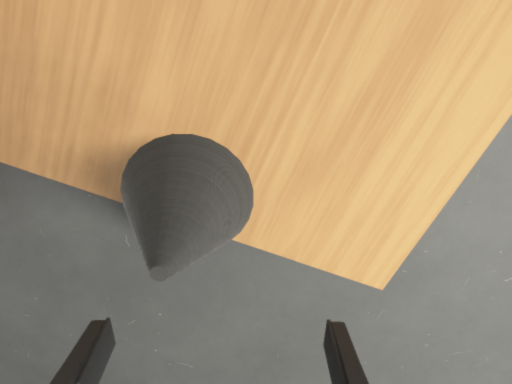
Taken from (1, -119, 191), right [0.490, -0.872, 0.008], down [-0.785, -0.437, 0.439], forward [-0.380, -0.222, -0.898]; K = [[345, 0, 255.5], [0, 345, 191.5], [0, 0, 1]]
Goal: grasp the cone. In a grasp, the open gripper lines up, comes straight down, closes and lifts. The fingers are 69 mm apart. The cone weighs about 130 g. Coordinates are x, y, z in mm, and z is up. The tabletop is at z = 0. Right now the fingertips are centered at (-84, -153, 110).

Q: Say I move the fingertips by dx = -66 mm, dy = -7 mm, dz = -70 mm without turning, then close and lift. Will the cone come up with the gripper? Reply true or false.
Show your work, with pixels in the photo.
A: Open fingertips: (130, 311) and (248, 312)
Their height above the table: 40 mm
Way in: clear.
Between the pads: nothing. They close 28 mm to the side of it.
Answer: false
